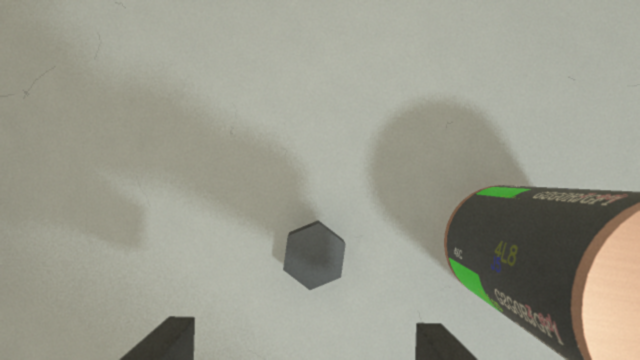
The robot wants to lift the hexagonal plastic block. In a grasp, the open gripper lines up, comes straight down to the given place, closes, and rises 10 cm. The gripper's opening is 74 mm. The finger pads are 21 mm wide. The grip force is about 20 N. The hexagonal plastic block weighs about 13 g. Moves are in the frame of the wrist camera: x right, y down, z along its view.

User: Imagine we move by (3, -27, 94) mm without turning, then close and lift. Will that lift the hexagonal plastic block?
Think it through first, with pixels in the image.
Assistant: Open fingertips: (249, 232) and (381, 236)
Their height above the table: 4 mm
Way in: clear.
The fingers overlap it by 13 mm from their tips.
Width at the pads: 31 mm
Once gripped, the pads press on it head-on.
Weight: about 13 g
Center of mass: (314, 254), 9 mm horizontally from the middle of where it's gripped
The pads can hold that.
Answer: Yes.
